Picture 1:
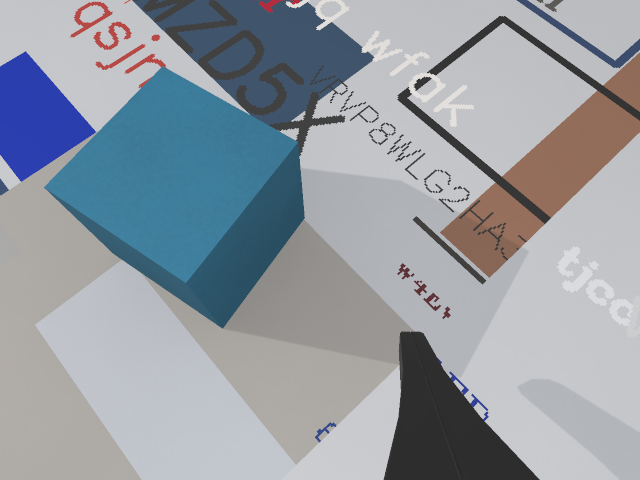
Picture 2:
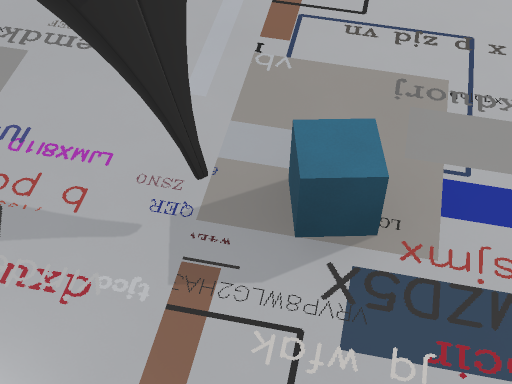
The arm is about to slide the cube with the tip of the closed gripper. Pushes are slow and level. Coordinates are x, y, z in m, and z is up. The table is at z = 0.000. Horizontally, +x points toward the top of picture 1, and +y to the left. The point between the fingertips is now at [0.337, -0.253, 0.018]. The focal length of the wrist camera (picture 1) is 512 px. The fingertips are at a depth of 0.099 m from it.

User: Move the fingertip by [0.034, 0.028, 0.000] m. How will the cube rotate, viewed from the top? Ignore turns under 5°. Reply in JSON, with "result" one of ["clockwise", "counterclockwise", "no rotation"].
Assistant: {"result": "counterclockwise"}

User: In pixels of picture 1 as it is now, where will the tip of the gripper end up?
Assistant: [271, 186]

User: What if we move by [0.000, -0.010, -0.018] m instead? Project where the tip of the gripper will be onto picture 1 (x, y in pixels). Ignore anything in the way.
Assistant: [441, 355]
